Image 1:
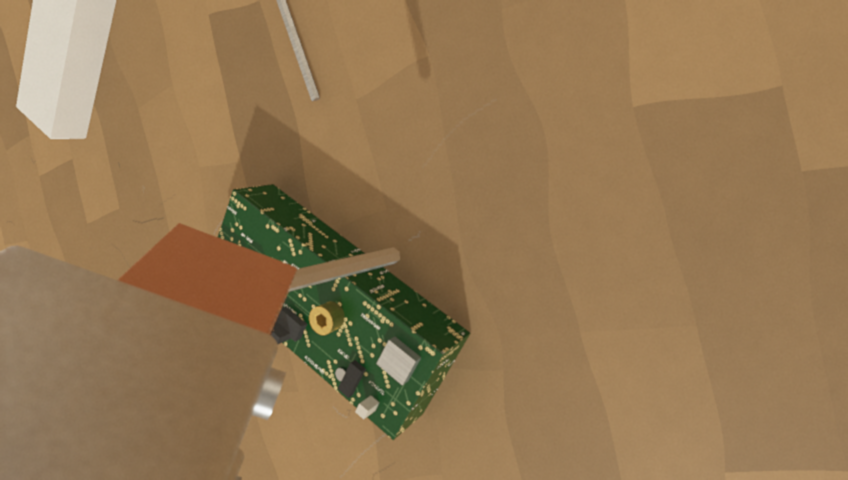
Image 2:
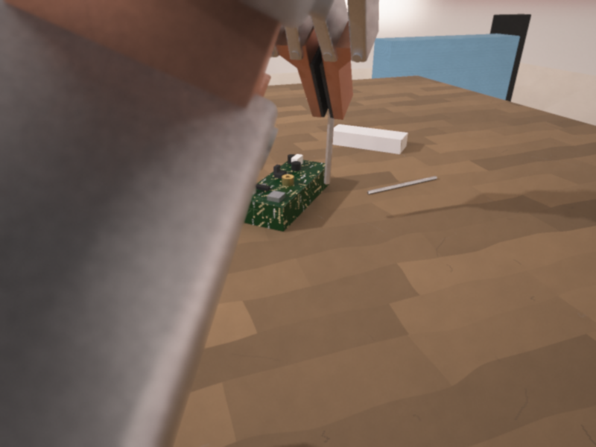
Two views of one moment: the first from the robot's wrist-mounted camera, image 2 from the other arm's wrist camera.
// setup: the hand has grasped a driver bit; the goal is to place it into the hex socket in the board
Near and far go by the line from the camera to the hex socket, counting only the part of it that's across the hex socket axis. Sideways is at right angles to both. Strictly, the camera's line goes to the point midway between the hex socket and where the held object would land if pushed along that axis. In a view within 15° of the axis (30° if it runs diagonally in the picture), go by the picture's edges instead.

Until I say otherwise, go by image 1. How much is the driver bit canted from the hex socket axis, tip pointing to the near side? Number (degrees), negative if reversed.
3
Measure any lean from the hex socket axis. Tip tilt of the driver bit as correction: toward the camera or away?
As correction, the tip should be tilted 3° away from the camera.
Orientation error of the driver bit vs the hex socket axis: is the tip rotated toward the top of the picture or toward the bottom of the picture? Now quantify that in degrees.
down, 4°
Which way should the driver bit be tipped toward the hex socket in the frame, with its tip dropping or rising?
rising
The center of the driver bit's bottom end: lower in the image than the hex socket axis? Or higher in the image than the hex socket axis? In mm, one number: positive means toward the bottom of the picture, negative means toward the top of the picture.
-9
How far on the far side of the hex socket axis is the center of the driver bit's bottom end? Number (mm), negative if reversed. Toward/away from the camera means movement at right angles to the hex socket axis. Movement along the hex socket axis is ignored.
-38
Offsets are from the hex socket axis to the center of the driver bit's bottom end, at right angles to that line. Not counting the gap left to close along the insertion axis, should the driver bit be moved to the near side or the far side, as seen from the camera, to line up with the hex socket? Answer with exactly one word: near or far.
far
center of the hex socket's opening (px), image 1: (320, 320)
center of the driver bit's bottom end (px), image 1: (394, 255)
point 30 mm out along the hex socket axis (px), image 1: (243, 356)
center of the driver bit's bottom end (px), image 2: (327, 183)
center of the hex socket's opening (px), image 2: (287, 176)
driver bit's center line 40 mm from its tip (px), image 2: (330, 121)
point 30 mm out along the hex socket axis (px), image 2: (287, 136)
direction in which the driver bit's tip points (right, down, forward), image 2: [-0.03, 0.91, 0.41]
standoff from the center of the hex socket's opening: 7 mm
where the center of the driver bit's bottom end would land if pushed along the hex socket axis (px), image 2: (326, 192)
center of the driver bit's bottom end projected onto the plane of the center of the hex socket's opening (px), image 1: (408, 250)
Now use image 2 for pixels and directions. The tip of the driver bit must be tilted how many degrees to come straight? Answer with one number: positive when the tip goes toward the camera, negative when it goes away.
-5°
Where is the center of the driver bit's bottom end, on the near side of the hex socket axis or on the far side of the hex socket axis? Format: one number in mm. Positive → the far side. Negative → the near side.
-28
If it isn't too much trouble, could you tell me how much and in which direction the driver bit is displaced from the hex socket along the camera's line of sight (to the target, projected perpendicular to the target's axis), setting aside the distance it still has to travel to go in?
28 mm toward the camera
